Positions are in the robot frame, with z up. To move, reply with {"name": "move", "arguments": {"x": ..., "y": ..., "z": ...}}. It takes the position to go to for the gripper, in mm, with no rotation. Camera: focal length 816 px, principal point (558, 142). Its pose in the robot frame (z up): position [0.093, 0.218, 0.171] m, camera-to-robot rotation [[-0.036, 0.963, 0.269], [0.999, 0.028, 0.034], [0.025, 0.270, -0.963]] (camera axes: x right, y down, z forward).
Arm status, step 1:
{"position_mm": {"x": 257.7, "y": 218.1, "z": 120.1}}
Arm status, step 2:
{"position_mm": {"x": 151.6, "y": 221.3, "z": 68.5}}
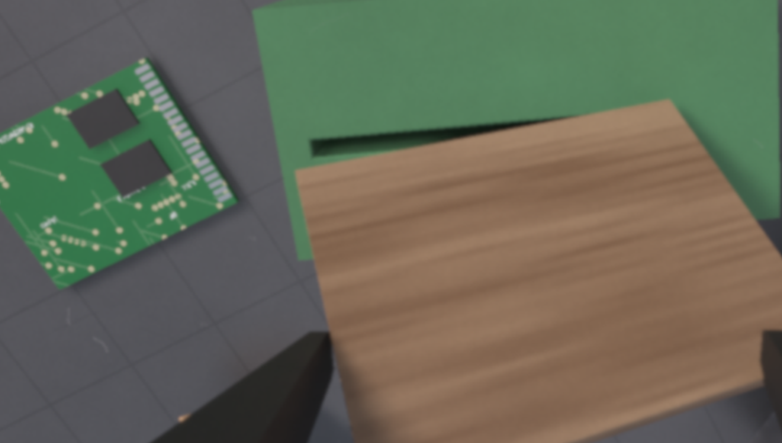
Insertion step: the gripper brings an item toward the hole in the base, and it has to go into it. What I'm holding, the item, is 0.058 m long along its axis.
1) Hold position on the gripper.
{"name": "move", "arguments": {"x": 151.6, "y": 221.3, "z": 68.5}}
